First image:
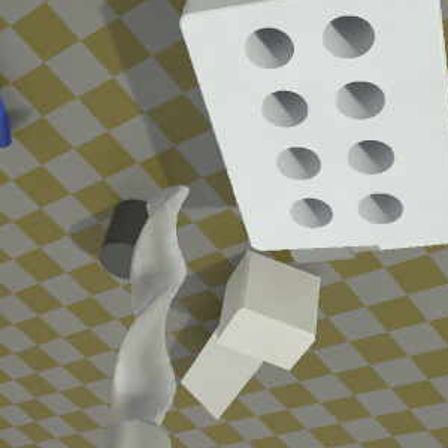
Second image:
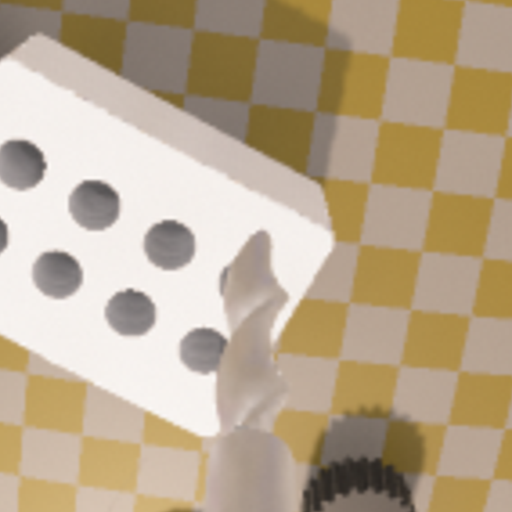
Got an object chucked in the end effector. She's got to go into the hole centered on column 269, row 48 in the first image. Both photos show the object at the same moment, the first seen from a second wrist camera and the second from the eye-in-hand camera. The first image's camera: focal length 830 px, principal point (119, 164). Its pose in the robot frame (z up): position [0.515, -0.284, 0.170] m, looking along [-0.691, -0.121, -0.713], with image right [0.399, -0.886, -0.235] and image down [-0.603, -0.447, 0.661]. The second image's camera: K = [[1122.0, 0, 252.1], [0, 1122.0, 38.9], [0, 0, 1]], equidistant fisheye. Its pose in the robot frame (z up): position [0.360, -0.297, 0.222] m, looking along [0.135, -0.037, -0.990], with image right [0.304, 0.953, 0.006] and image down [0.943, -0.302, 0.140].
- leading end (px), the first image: (167, 198)
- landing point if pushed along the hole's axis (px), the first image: (199, 85)
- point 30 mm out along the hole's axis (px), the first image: (250, 147)
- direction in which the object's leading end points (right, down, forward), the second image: [0.02, -0.27, 0.96]
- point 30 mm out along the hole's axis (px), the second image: (243, 351)
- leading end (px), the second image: (258, 256)

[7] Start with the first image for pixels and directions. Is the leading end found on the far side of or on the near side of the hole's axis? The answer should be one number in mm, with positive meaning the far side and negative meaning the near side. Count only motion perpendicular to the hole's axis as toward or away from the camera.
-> 13

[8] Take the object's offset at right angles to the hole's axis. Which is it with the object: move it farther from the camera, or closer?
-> Move it closer to the camera, 13 mm.

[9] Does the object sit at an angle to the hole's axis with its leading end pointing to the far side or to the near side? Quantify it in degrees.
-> far side, 5°

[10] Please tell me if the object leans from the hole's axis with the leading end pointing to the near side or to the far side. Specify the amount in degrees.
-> far side, 5°
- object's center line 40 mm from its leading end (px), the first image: (144, 379)
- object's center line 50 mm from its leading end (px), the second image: (250, 462)
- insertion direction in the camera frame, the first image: [0.24, -0.66, 0.71]
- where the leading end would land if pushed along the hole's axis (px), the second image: (256, 193)
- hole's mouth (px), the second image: (244, 284)
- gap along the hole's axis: 34 mm
